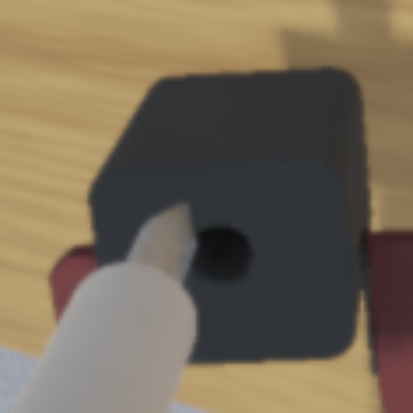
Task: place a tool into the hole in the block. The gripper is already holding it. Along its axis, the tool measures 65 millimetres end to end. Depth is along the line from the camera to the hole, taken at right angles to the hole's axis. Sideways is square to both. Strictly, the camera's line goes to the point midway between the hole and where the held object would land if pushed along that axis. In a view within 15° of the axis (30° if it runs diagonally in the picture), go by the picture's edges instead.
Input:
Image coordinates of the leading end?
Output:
(183, 205)
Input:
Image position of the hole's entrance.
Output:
(220, 255)
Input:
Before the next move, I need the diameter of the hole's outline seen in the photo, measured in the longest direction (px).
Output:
64 px
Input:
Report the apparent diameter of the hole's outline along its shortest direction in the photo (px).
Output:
56 px
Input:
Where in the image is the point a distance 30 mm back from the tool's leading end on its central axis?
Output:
(110, 372)
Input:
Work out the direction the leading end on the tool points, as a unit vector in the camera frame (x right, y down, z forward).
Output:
[0.03, -0.30, 0.95]
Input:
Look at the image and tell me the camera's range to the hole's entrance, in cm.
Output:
14.2 cm
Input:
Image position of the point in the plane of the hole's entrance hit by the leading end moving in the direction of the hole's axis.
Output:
(186, 198)
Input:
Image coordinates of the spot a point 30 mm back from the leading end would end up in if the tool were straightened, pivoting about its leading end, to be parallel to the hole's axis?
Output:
(110, 372)
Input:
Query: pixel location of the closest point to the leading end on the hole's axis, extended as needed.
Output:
(218, 263)
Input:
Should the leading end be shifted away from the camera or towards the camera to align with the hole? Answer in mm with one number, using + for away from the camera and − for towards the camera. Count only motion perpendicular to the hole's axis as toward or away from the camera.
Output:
4.6
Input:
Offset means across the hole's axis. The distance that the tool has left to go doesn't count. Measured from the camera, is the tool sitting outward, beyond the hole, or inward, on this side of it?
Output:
Inward
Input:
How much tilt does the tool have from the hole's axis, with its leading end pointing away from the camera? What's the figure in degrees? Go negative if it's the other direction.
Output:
0
